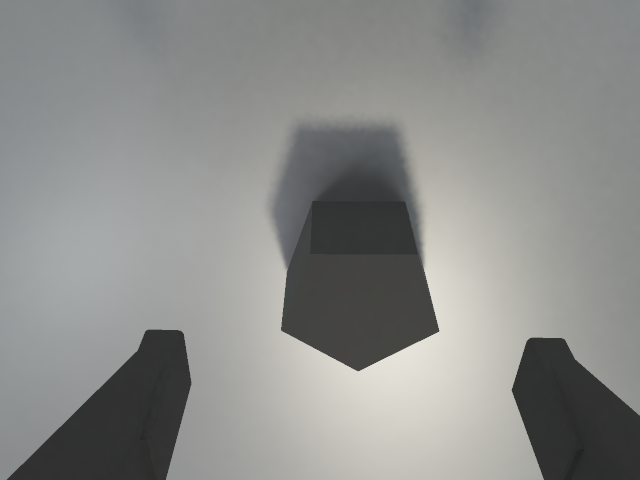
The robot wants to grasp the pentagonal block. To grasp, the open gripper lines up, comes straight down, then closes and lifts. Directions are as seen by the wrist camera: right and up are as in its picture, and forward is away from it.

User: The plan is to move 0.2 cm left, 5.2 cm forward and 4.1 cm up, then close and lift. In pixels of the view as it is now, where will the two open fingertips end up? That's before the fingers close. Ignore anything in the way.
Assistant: (217, 213) and (460, 218)

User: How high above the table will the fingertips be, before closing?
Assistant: 1.3 cm

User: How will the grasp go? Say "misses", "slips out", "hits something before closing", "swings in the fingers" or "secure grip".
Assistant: secure grip

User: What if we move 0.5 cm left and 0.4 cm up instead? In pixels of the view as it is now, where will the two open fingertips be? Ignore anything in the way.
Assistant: (170, 344) and (500, 351)

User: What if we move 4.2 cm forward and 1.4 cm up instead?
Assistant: (217, 292) and (474, 297)

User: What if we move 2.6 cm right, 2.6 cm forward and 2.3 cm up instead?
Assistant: (290, 266) and (570, 272)

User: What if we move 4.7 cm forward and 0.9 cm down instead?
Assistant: (220, 354) and (469, 360)
